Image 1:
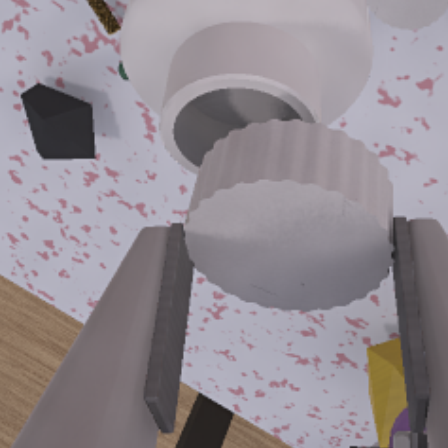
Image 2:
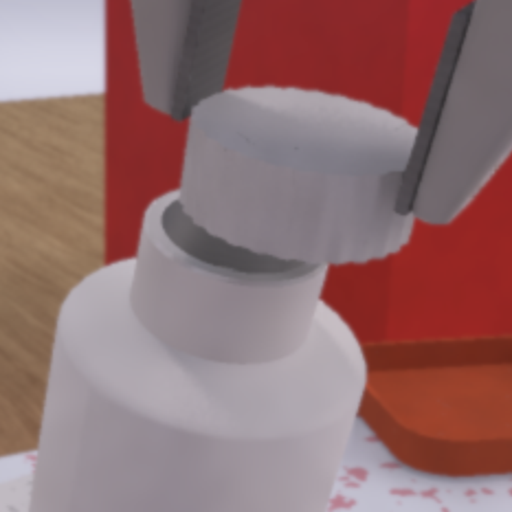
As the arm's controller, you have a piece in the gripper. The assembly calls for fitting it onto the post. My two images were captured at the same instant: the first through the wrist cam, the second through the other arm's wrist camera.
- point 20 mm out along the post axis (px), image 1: [233, 221]
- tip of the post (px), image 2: [238, 231]
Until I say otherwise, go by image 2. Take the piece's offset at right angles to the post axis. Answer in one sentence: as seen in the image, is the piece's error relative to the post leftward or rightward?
Its error is rightward.
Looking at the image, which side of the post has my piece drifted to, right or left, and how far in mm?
Right, 8 mm
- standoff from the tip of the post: 10 mm
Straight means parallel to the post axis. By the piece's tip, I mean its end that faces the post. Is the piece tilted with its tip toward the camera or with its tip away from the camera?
It's tilted 5° with its tip toward the camera.
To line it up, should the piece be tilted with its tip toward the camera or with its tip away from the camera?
Tilt it 5° with its tip away from the camera.
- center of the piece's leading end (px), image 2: [294, 211]
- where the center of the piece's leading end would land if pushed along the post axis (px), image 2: [280, 266]
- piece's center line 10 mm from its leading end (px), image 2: [305, 151]
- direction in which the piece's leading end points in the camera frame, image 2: [-0.10, 0.88, 0.47]
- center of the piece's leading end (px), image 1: [294, 191]
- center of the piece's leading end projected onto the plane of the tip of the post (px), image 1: [294, 150]
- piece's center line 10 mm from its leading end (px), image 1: [289, 234]
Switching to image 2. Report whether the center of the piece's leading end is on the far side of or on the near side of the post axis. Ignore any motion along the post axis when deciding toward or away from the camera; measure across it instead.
near side
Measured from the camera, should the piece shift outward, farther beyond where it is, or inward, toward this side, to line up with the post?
Outward
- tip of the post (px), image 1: [240, 136]
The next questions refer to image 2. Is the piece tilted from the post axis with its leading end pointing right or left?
right
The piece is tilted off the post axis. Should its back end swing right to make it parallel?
yes
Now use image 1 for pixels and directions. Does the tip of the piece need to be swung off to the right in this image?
No.
